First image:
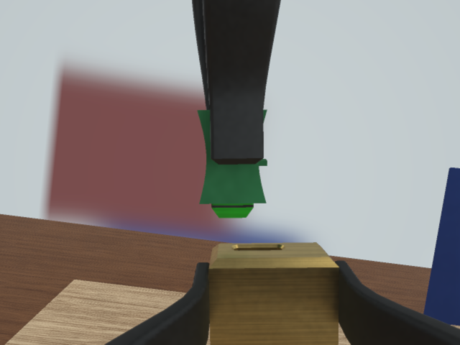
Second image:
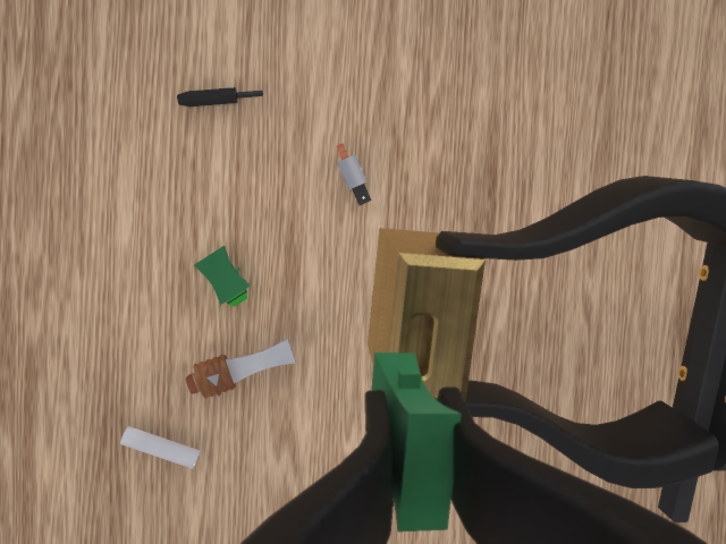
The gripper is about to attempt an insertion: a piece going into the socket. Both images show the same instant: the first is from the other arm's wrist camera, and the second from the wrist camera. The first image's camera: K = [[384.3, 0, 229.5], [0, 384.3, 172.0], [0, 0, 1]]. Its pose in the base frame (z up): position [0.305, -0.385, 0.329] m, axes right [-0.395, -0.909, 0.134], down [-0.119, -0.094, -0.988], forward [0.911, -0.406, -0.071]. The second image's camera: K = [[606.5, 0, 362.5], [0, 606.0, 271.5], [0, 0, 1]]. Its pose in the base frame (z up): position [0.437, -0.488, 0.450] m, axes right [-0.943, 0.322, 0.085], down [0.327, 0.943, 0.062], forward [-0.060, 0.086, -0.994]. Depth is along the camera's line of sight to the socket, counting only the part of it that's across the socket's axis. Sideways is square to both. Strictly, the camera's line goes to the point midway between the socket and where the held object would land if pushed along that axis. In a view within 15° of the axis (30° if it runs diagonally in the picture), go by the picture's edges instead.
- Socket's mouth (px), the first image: (258, 247)
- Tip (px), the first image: (232, 216)
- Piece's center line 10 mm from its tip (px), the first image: (232, 190)
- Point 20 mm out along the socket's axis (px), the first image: (257, 190)
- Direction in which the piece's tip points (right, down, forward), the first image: [0.01, 0.99, 0.17]
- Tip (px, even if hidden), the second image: (385, 390)
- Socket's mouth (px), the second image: (421, 347)
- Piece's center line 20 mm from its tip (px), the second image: (404, 426)
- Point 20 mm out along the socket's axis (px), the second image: (436, 375)
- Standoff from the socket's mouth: 8.9 mm
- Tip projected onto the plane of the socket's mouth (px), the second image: (381, 376)
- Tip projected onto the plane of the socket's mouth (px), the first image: (232, 240)
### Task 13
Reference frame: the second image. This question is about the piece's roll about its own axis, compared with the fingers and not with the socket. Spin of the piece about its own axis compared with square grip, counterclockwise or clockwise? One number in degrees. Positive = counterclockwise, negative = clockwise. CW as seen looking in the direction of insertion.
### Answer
-6
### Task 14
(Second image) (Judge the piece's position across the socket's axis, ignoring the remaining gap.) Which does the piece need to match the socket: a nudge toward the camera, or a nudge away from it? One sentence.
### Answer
It needs a nudge toward the camera.
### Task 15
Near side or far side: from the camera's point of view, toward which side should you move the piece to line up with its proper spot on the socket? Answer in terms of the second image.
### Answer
Near side
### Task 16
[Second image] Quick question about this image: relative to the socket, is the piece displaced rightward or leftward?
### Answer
It's displaced leftward.
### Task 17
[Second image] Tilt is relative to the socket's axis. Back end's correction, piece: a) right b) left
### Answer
b
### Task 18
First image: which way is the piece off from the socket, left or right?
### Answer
left
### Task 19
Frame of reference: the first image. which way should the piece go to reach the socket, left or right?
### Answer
right
